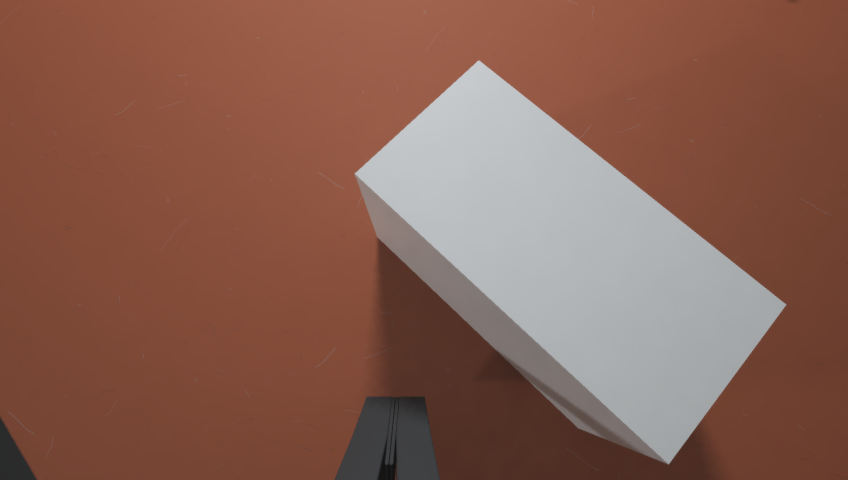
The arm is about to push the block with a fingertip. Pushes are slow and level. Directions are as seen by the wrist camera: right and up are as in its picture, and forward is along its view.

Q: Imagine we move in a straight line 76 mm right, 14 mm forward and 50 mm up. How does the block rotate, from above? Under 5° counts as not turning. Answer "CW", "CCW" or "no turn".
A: CCW

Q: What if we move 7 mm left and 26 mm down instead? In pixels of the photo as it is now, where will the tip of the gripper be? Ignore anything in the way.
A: (375, 479)

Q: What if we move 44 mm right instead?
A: (516, 409)
